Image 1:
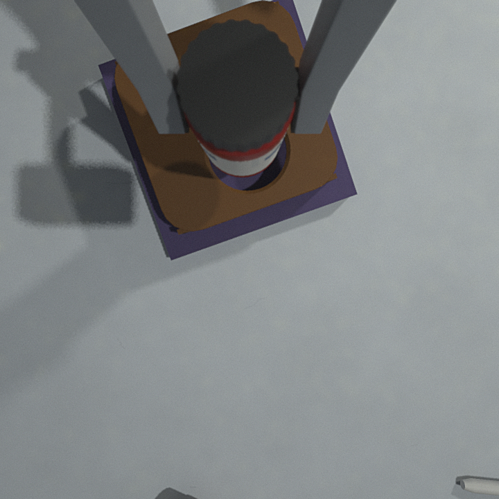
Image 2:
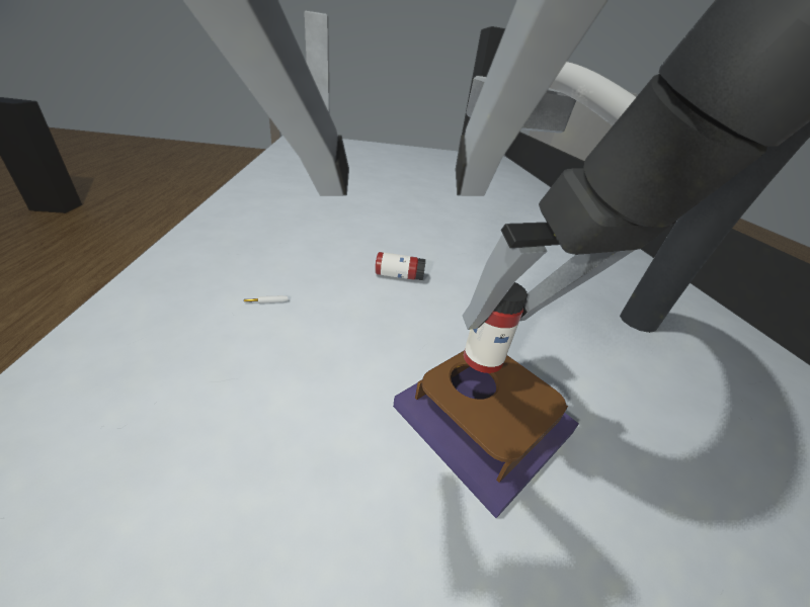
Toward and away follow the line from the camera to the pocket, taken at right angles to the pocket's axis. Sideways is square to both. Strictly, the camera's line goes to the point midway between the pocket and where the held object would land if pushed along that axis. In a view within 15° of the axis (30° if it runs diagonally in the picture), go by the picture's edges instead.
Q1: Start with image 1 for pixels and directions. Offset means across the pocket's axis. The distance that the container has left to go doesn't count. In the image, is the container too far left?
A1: Yes
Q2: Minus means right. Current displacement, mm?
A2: 2 mm
